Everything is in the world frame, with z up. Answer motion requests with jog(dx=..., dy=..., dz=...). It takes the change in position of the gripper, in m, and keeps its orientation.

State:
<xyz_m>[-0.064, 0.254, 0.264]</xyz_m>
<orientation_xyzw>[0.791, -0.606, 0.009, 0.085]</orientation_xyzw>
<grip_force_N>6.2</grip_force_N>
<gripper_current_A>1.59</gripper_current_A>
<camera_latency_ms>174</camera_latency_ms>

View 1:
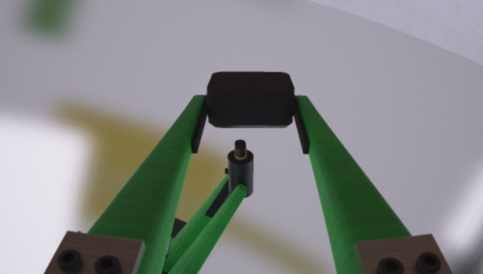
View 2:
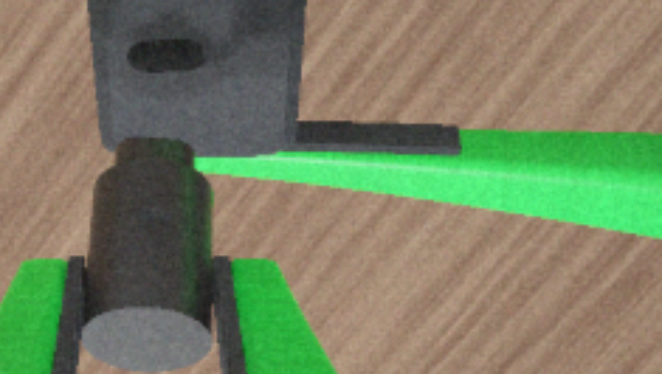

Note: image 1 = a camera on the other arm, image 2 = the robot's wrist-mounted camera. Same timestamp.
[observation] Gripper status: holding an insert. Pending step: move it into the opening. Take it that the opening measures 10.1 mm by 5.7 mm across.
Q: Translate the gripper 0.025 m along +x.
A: jog(dx=0.025, dy=0.000, dz=0.000)
